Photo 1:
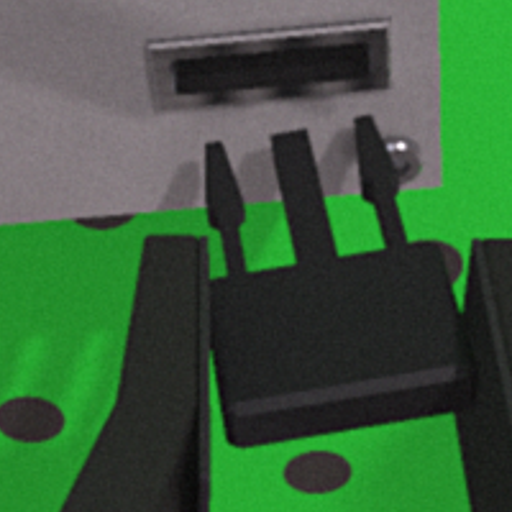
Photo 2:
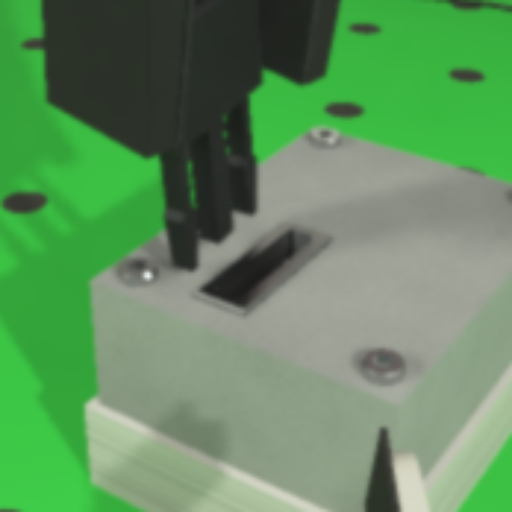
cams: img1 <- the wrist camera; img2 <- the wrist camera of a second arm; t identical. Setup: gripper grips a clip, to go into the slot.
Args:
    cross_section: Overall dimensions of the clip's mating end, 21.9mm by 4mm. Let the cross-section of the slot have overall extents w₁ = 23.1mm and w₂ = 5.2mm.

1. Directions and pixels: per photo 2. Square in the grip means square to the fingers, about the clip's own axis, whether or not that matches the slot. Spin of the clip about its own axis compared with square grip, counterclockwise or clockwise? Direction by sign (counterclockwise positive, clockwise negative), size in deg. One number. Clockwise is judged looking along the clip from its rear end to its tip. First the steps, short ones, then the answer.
Across its tip, its midline runs from (206, 233) to (227, 240)
Square in the fingers, that would run from (207, 232) to (225, 241)
So it's rolled about 8° counterclockwise
So: +8
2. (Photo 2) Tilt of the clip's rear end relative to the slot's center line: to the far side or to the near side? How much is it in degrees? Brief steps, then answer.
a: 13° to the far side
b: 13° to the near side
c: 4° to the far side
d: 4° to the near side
If it were straight, the clip would be seen about 59° from end-on
It's seen about 55° from end-on
Its rear end leans 59 - 55 = 4° to the near side, so its tip points to the far side
So: d
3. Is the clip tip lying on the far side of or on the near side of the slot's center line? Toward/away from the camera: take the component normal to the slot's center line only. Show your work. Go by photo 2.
Photo 2: tip at (216, 237), slot at (266, 262)
Photo 1: tip at (289, 141), slot at (271, 69)
Let g be the gap along the axis, d the offset away from photo 2's camera, and s the offset to the right in photo 2
s ≈ -8.1 mm
In photo 2 it looks 3.9 mm out along the axis: 0.85 g + 0.53 d + 0.01 s = 3.9
In photo 1 it looks 1.7 mm across the axis (right is positive): -0.81 d - 0.58 s = 1.7
Solving: g = 2.4 mm, d = 3.7 mm
So: far side
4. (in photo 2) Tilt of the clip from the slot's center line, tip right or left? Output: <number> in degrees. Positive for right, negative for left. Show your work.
Tip at (216, 237)
30 mm back along its center line: (200, 73)
If it were straight, that would be at (215, 66)
The difference has a component of 15.1 px left
At about 6.68 px/mm, that's 15.1 / 6.68 = 2.3 mm
Its rear end leans asin(2.3 / 30) = 4° that way, so its tip points right
So: +4
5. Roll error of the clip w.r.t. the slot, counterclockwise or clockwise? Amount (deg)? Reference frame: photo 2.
counterclockwise, 1°
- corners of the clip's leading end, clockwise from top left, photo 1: (203, 143), (372, 113), (374, 140), (208, 169)
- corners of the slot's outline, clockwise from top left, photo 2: (212, 289), (290, 228), (316, 237), (240, 300)
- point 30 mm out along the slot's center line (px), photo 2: (270, 91)
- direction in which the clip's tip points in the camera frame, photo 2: [0.12, 0.82, 0.56]
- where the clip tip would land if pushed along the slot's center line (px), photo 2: (216, 249)
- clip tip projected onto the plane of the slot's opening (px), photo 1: (288, 128)
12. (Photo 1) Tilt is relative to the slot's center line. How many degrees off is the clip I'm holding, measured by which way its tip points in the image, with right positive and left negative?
-6°
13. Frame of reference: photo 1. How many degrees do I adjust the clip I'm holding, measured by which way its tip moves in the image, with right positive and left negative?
6°
